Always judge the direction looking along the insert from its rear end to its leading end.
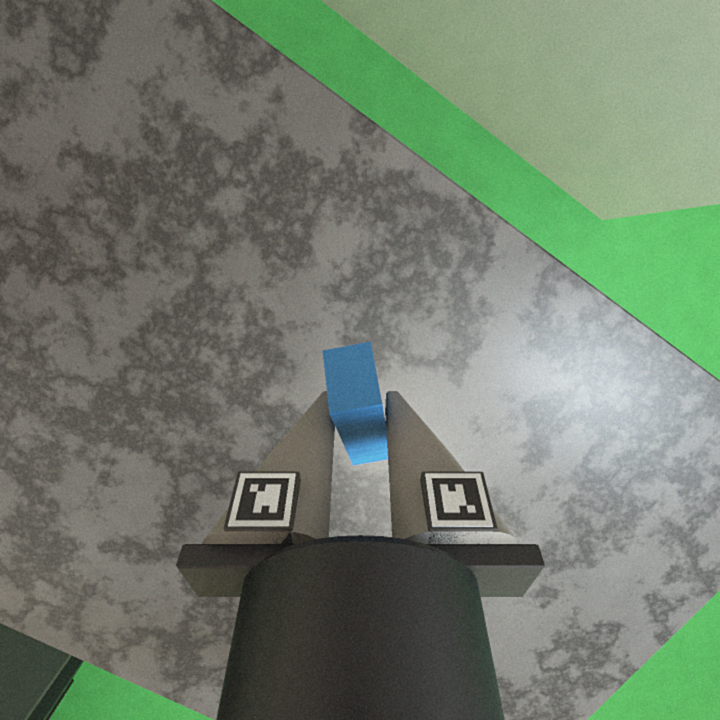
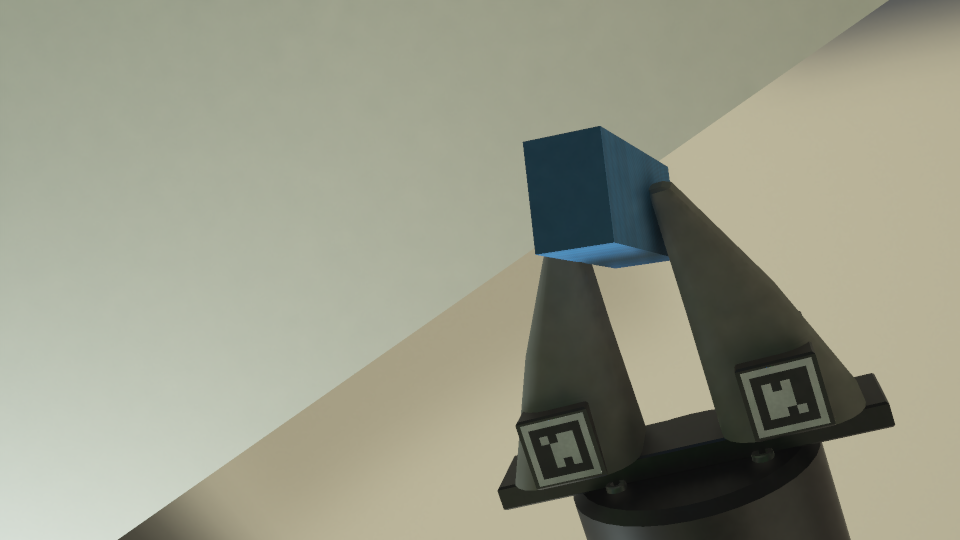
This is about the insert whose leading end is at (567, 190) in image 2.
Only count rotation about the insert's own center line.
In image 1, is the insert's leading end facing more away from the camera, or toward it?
Away

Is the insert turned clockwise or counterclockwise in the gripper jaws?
Counterclockwise
